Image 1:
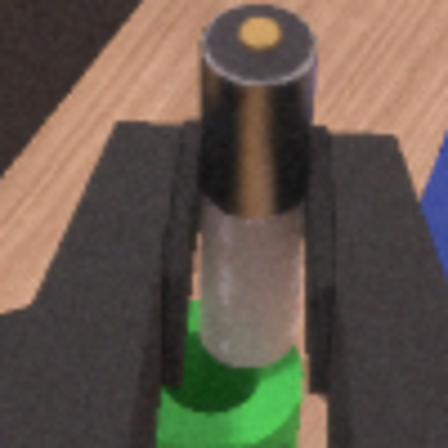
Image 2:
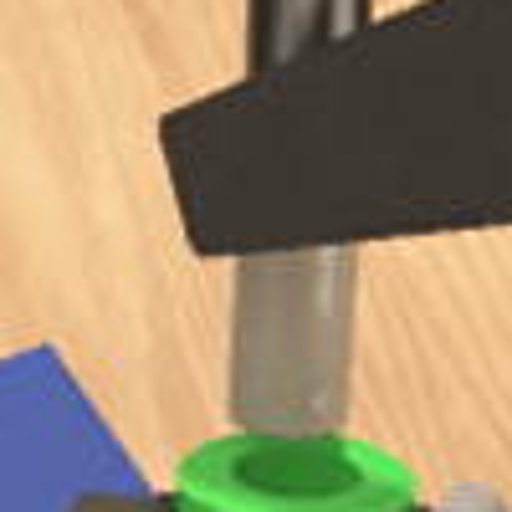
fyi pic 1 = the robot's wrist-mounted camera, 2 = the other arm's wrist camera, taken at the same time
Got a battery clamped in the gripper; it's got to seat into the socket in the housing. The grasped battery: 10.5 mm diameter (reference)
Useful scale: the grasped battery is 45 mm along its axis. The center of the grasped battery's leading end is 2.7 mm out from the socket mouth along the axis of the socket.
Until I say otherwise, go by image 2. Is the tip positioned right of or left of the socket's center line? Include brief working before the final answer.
Tip at (287, 419), socket at (297, 472)
Gap along the axis ≈ 2.7 mm
Pushed straight in, it lands at (286, 447)
Its miss has a component of 12.4 px left
Scale that way ≈ 11.79 px/mm
Offset = 12.4 / 11.79 = 1.1 mm
Answer: left

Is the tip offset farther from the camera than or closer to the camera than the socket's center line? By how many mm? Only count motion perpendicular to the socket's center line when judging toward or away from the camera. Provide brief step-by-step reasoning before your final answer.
Image 2: tip at (287, 419), socket at (297, 472)
Image 1: tip at (247, 330), socket at (209, 370)
Let g be the gap along the axis, d the offset away from image 2's camera, and s the offset to the right in image 2
s ≈ -1.1 mm
In image 2 it looks 4.5 mm out along the axis: 0.92 g + 0.39 d = 4.5
In image 1 it looks 4.0 mm across the axis (right is positive): 0.86 d + 0.51 s = 4.0
Solving: g = 2.6 mm, d = 5.3 mm
Answer: farther, 5.3 mm

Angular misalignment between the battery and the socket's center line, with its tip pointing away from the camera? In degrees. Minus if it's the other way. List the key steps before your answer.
If it were straight, the battery would be seen about 68° from end-on
It's seen about 68° from end-on
Its back end leans 68 - 68 = 0°
Answer: 0
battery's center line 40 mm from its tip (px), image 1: (258, 72)
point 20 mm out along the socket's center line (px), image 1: (211, 257)
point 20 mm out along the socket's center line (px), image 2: (310, 242)
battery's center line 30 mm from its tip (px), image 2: (306, 75)
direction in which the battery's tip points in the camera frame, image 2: [-0.06, 0.97, 0.23]
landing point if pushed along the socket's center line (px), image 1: (246, 344)
